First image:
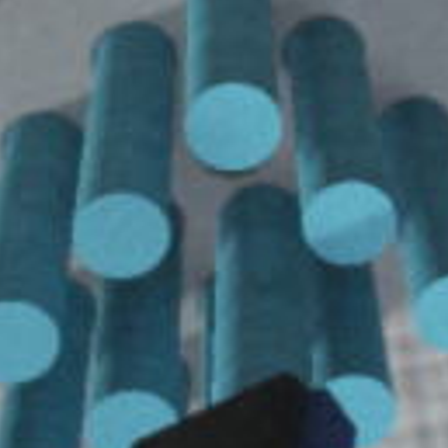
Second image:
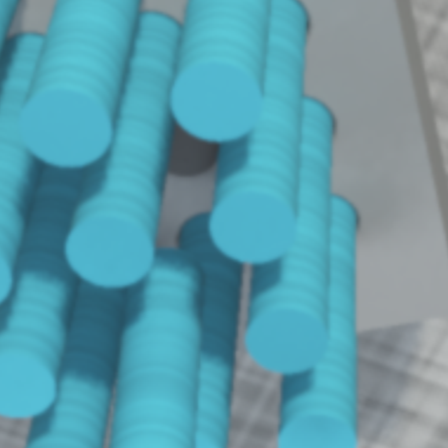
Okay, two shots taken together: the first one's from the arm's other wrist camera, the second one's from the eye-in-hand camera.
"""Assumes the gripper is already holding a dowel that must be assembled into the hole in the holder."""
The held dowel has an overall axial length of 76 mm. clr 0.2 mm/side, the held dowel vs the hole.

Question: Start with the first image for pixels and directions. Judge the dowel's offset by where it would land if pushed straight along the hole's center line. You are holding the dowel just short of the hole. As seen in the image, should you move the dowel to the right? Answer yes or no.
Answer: No
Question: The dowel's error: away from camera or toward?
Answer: Toward the camera.
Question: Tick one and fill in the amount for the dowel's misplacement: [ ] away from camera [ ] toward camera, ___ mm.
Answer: Toward camera, 1.6 mm
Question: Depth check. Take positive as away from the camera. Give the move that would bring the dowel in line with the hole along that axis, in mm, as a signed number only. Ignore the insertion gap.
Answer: +1.6
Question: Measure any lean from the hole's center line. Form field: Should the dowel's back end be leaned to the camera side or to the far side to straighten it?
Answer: The back end should be leaned 2° to the far side.
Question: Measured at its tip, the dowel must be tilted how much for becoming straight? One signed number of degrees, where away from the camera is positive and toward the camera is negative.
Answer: -2°
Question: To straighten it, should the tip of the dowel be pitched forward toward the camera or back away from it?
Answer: The tip should be pitched forward toward the camera.
